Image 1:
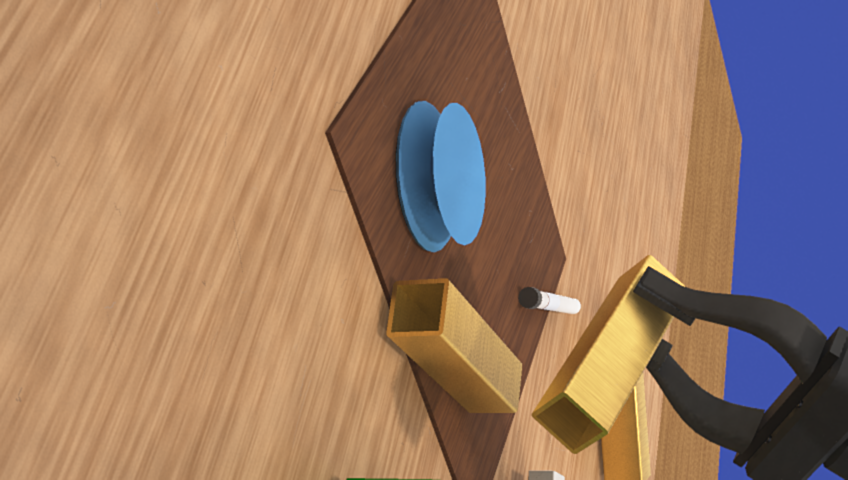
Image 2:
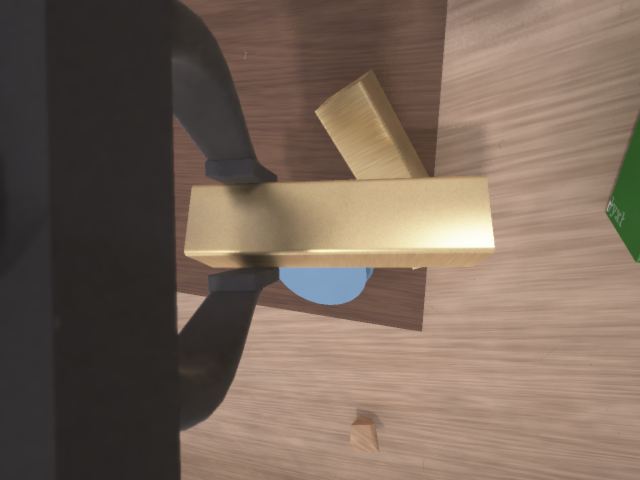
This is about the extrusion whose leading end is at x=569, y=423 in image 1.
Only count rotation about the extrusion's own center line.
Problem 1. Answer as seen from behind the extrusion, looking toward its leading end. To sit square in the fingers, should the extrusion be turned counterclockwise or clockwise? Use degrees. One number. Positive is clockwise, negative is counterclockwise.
15.0
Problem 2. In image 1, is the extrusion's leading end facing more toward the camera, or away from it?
toward
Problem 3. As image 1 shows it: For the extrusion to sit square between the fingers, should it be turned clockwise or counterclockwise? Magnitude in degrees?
15.0 degrees counterclockwise
